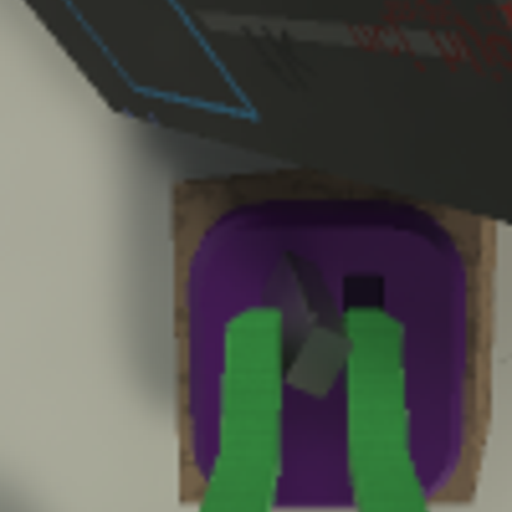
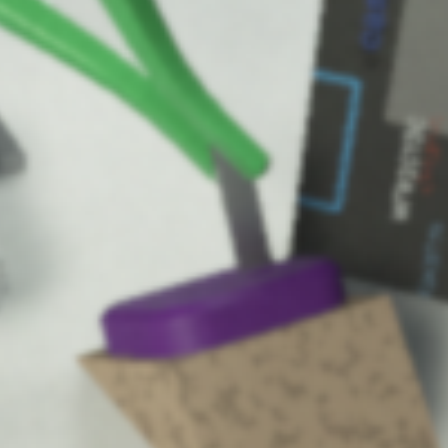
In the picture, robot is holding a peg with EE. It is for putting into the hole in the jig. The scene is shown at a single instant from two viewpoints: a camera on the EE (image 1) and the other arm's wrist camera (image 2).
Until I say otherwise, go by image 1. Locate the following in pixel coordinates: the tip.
(289, 281)

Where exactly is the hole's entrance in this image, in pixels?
(363, 302)

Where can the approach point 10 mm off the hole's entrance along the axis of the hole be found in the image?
(366, 326)

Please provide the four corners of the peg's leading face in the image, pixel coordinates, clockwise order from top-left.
(285, 249), (320, 265), (292, 313), (258, 297)

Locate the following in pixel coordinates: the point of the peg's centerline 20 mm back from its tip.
(313, 346)

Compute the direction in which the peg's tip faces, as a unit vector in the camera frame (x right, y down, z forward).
[-0.15, -0.29, 0.94]

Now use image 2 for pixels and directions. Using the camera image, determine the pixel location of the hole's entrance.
(268, 270)

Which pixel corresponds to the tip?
(254, 264)

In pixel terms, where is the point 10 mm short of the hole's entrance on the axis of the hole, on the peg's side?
(256, 217)

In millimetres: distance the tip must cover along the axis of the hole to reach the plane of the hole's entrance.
0.6 mm

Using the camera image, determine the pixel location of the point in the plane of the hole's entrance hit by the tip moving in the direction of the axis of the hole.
(255, 267)

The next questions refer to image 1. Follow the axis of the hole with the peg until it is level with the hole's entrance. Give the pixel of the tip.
(289, 280)

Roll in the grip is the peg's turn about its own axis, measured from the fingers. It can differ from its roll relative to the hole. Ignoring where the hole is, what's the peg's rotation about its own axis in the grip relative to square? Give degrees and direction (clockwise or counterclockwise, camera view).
29° clockwise

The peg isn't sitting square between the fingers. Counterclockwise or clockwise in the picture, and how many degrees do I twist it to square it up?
Counterclockwise, 29°

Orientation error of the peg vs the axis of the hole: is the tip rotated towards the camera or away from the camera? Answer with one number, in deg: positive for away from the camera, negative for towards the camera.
-6

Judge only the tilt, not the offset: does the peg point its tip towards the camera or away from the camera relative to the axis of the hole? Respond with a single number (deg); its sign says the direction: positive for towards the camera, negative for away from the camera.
6

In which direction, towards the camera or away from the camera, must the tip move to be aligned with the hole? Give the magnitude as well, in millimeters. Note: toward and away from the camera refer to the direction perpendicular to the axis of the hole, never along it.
away, 3.3 mm

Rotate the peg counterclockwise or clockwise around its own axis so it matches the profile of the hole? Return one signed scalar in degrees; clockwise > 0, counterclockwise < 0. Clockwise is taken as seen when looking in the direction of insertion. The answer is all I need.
-29

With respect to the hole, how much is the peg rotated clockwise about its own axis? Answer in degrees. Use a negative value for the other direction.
29

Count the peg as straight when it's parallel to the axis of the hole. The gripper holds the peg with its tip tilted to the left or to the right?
The tip is tilted to the left.

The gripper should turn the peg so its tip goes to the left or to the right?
So the tip goes to the right.

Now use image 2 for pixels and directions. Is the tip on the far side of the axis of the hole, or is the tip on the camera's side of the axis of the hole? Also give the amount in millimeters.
far side, 9.6 mm

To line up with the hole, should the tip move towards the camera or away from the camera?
towards
